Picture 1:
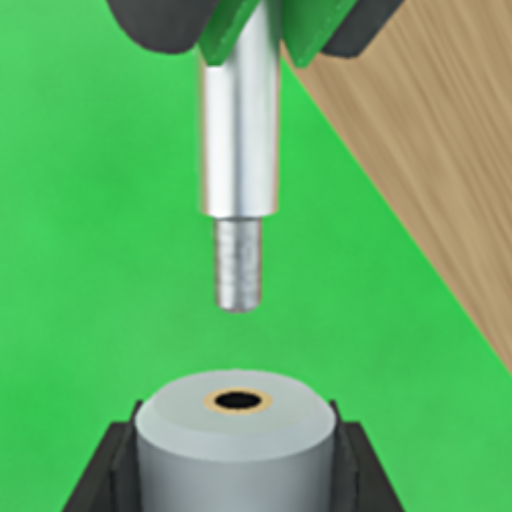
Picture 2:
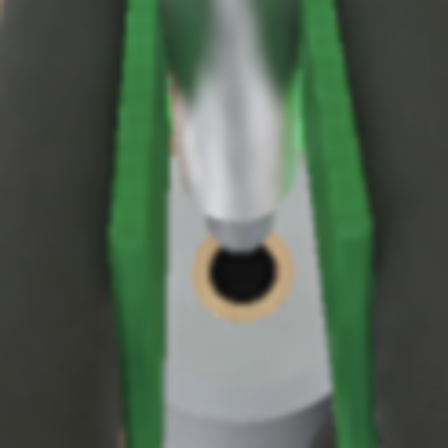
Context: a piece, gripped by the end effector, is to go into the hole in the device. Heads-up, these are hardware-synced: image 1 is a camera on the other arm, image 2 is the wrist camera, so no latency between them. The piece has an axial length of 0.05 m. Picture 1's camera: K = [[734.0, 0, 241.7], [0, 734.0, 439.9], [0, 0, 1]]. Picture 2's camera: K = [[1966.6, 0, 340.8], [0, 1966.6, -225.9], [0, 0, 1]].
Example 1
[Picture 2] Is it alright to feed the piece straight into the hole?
Yes. It's lined up and straight, so guide it straight in.
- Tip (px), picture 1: (237, 308)
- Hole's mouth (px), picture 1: (237, 400)
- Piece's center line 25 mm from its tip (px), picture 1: (236, 64)
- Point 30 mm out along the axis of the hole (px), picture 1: (237, 134)
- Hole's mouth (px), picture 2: (243, 271)
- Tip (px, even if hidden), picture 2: (240, 220)
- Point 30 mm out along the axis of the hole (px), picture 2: (236, 122)
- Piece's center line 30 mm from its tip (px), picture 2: (232, 50)
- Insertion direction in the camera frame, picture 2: [-0.03, 0.56, 0.83]
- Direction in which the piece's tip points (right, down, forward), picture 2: [-0.03, 0.56, 0.83]
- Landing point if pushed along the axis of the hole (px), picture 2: (243, 271)
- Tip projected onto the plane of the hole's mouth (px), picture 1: (237, 400)
